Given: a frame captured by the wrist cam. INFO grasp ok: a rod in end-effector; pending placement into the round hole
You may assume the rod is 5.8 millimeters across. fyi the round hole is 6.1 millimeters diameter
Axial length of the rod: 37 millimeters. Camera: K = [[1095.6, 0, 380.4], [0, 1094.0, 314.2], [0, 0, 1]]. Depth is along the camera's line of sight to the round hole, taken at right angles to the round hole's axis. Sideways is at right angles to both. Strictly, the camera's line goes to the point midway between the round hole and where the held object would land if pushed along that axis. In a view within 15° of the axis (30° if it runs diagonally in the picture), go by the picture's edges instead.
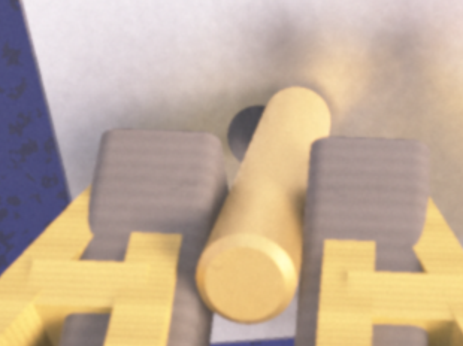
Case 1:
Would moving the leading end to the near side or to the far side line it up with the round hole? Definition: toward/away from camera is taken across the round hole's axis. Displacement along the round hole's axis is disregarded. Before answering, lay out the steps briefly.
Leading end at (297, 118), round hole at (260, 138)
Gap along the axis ≈ 1.2 mm
Pushed straight in, it lands at (299, 114)
Its miss has a component of 40.2 px to the near side
Scale that way ≈ 10.64 px/mm
Offset = 40.2 / 10.64 = 3.8 mm
Final answer: far side

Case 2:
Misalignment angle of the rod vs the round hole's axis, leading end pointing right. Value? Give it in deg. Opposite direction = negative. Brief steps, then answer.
Leading end at (297, 118)
30 mm back along its center line: (258, 240)
If it were straight, that would be at (232, 239)
The difference has a component of 22.9 px right
At about 15.87 px/mm, that's 22.9 / 15.87 = 1.4 mm
Its back end leans asin(1.4 / 30) = 3° that way, so its leading end points left
Final answer: -3

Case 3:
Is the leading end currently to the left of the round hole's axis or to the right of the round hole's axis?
right
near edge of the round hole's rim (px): (276, 110)
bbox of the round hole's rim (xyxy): [227, 105, 294, 171]
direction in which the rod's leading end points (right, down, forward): [0.01, -0.42, 0.91]
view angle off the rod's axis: 16°
